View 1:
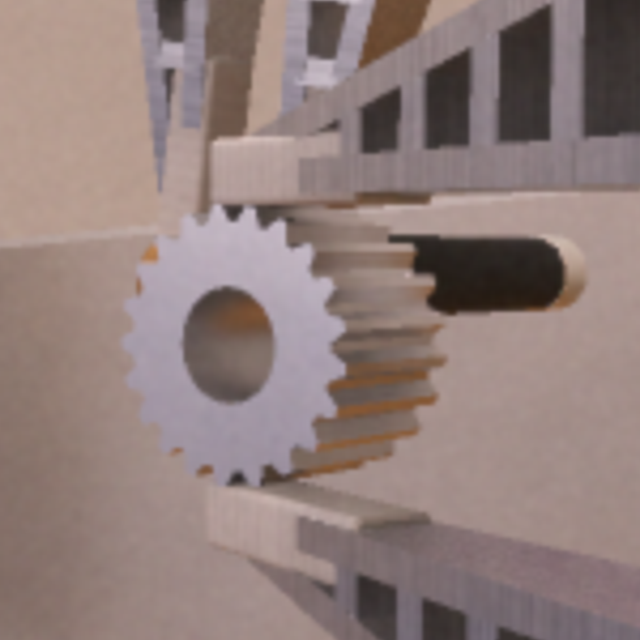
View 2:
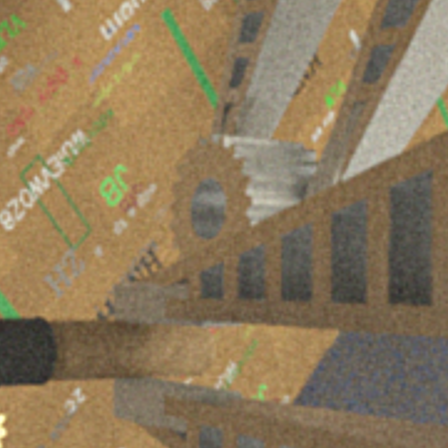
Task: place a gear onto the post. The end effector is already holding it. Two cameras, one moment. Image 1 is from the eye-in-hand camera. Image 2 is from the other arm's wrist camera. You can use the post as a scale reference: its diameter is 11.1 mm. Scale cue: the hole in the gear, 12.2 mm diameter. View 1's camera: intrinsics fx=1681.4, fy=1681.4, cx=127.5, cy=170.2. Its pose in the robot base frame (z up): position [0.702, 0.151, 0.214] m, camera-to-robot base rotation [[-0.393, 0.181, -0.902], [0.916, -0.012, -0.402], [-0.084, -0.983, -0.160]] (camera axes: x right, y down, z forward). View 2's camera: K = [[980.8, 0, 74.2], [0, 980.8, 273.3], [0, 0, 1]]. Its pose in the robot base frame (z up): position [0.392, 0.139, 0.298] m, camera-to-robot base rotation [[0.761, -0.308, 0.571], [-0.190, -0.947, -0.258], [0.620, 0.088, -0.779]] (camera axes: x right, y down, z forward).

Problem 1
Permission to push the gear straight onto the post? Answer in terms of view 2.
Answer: Not yet. Shift the gear 27 mm toward the bottom of the picture and 2 mm nearer to the camera. Then push it straight on.
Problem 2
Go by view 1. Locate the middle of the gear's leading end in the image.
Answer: (332, 337)
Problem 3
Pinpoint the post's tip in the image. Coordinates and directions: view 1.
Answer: (161, 282)
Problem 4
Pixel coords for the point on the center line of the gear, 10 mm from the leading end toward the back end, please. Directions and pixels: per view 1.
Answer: (280, 341)
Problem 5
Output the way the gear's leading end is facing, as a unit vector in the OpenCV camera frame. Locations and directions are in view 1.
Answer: [0.66, 0.03, 0.75]
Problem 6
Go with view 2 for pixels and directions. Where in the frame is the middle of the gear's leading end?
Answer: (207, 209)
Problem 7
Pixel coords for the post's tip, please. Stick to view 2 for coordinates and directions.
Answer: (204, 346)
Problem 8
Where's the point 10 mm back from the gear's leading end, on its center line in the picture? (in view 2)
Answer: (249, 211)
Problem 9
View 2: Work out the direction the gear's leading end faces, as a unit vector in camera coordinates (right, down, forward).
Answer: [-0.90, -0.01, -0.45]
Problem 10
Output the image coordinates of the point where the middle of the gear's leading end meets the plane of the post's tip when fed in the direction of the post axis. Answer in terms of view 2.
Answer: (201, 208)
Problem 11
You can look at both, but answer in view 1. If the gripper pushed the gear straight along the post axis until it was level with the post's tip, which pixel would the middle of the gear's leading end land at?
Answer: (339, 337)
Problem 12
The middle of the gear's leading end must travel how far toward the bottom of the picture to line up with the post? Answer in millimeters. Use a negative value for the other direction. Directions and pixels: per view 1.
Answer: -7
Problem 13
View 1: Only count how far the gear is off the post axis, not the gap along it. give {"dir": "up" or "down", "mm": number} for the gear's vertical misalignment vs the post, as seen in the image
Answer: {"dir": "down", "mm": 7}
